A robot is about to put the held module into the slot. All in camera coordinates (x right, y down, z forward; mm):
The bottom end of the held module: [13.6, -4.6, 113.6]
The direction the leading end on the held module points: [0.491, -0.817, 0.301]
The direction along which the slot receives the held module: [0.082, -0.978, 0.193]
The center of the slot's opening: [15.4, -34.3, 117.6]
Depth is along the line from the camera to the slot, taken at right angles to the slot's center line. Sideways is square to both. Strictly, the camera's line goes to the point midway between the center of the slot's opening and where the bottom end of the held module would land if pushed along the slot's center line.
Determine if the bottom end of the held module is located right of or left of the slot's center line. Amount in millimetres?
Right, 0.4 mm
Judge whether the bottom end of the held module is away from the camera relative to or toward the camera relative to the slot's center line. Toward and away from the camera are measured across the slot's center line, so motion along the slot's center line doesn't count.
Away
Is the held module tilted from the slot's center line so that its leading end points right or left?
Right
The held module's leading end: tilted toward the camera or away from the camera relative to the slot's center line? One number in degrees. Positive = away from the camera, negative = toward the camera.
11
